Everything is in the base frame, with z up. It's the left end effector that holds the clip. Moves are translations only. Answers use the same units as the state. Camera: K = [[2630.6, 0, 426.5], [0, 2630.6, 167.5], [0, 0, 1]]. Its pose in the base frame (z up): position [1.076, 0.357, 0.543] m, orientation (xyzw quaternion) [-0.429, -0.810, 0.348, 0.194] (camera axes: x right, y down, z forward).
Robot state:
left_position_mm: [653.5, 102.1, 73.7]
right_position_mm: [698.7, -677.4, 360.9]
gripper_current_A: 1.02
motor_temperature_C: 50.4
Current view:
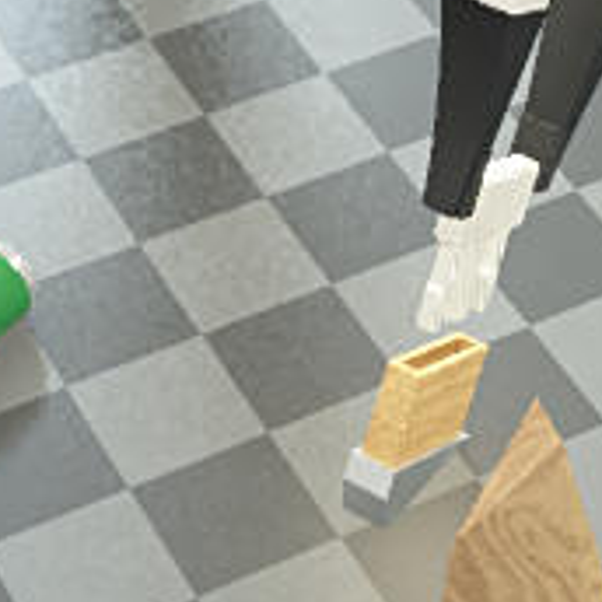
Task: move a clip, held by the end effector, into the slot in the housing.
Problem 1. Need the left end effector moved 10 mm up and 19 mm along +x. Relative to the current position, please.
[19.0, 0.0, 10.0]
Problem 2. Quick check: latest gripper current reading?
1.02 A
